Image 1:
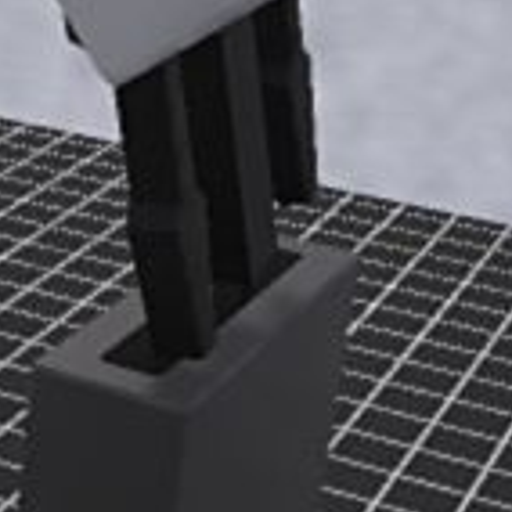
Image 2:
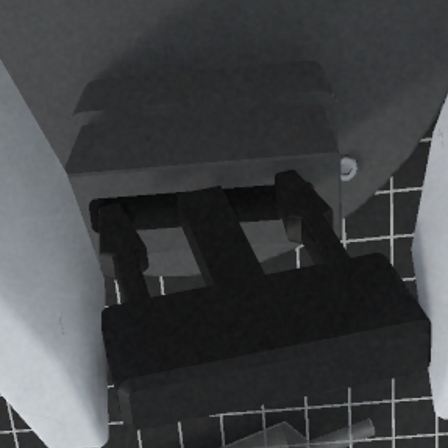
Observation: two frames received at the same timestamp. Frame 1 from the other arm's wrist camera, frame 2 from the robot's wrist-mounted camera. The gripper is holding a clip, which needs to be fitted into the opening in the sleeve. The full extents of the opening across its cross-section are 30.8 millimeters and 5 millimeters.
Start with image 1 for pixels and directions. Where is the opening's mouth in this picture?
(208, 303)
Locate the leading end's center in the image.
(240, 267)
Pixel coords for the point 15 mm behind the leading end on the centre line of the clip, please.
(218, 89)
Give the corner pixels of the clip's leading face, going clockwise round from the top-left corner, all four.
(272, 186), (320, 189), (204, 361), (150, 355)
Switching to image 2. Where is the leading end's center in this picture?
(199, 201)
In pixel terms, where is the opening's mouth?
(201, 208)
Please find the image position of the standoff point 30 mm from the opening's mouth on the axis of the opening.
(197, 295)
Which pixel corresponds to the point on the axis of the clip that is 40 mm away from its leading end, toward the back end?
(277, 375)
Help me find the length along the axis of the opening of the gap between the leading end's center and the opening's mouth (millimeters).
3.5 mm
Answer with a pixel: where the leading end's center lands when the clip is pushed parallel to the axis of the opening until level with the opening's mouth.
(199, 193)
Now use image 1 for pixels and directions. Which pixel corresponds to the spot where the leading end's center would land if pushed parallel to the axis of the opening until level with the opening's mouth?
(234, 310)
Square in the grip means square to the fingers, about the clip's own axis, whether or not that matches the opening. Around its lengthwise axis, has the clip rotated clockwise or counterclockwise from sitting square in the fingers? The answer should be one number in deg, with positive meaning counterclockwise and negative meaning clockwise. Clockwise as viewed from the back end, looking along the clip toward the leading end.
-1
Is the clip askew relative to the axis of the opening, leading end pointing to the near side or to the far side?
far side
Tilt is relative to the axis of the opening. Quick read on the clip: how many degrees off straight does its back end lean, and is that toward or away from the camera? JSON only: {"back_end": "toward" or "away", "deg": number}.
{"back_end": "toward", "deg": 9}
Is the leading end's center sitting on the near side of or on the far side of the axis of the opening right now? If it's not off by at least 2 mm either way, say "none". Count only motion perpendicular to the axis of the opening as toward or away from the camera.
none
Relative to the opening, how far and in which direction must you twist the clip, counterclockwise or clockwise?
Twist it 2° clockwise.
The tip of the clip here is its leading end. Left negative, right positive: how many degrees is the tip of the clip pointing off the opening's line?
13°
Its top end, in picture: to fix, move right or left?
right
